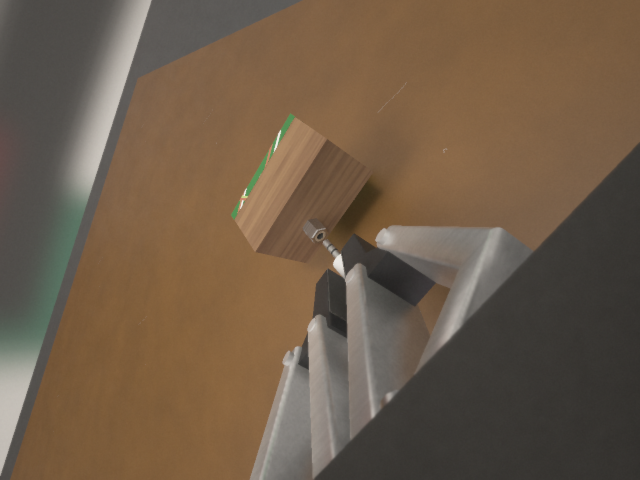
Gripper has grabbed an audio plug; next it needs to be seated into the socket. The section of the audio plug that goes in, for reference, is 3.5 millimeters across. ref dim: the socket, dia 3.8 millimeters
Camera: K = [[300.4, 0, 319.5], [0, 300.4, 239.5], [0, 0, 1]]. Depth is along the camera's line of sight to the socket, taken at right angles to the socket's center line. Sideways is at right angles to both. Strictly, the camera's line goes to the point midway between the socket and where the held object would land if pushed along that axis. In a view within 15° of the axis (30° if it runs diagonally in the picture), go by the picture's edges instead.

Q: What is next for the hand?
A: It's lined up and straight, so guide it straight in.

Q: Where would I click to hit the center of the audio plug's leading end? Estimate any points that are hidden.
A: [325, 241]

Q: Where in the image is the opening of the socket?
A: [320, 236]

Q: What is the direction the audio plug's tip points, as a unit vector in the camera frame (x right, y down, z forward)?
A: [-0.52, -0.58, 0.62]

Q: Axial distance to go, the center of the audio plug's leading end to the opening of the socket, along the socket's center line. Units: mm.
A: 4 mm

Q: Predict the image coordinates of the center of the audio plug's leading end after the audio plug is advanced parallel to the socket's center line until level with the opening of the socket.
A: [320, 236]
